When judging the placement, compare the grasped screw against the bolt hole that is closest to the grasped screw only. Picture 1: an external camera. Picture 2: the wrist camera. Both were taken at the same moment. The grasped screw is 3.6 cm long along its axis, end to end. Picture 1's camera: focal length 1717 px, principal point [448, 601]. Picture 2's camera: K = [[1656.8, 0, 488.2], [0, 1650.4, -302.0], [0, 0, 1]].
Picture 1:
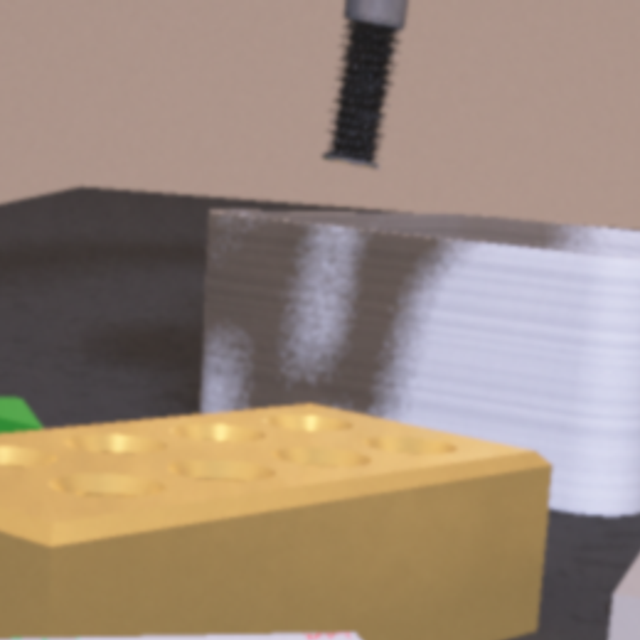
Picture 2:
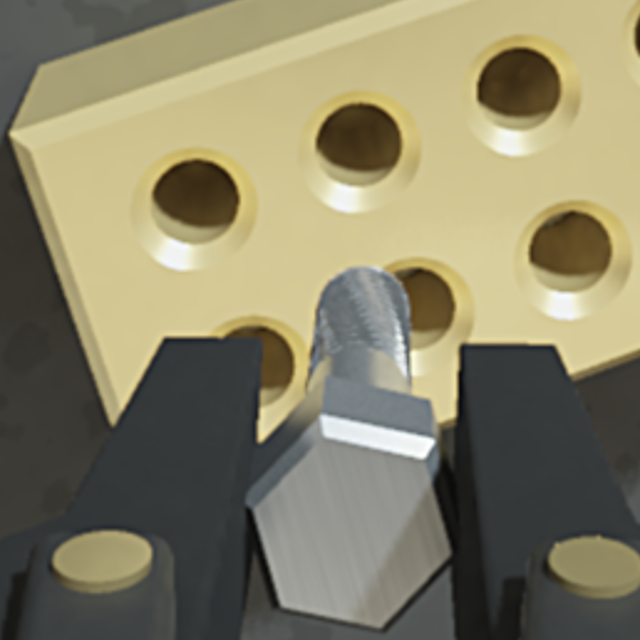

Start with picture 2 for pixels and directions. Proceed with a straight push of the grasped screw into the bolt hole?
Not yet. Tilt the grasped screw's tail end 4° right and 4° to the far side, pivoting on its leading end. Move the grasped screw 2.1 mm right. Then push it straight in.

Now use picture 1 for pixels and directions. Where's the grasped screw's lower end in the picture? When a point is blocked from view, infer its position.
[351, 163]

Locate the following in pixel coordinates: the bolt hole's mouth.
[321, 456]

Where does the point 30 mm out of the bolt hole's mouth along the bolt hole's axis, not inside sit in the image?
[336, 222]

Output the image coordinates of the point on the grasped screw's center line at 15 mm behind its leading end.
[370, 40]

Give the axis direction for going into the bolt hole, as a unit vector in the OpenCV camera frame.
[-0.08, 0.96, 0.26]

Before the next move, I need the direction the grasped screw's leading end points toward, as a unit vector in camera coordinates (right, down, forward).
[-0.18, 0.95, 0.26]

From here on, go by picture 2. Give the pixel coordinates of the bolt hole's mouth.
[360, 150]

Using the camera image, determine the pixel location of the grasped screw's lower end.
[362, 309]

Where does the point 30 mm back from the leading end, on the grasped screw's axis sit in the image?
[354, 483]

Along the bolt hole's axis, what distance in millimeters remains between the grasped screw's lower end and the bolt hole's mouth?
37.3 mm

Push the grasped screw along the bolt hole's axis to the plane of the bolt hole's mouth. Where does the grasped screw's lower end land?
[340, 157]

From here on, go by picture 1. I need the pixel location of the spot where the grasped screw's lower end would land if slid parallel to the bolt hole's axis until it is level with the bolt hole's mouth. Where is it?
[333, 455]

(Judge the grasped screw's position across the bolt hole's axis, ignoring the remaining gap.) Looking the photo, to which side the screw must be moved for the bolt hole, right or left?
Left

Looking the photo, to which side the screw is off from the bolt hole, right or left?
Right
